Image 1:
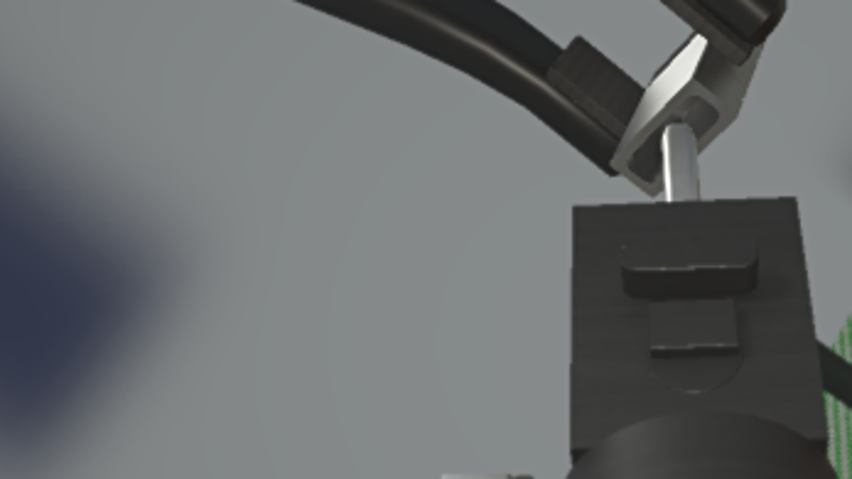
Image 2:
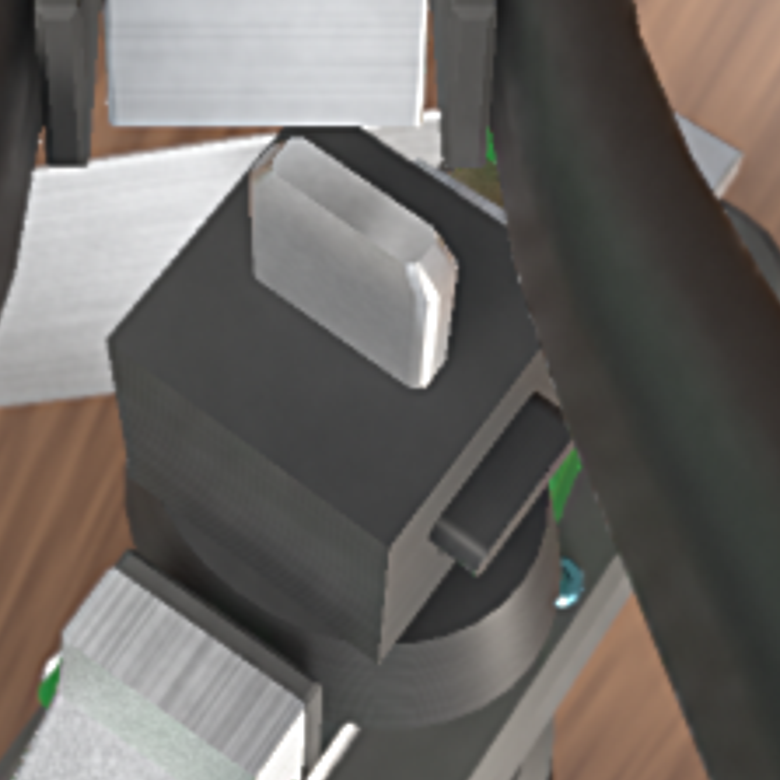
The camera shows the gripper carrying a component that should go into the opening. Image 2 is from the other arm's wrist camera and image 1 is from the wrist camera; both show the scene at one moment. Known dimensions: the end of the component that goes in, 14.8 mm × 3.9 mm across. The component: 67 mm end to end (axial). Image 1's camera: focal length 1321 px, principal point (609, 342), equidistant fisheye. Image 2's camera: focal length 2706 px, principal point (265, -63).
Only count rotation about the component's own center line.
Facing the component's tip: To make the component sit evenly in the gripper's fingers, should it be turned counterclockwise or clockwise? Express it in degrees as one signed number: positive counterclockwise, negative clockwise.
2.2
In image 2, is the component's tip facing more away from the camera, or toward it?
toward
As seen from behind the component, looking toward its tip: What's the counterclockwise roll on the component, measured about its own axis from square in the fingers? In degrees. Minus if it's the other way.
2.2
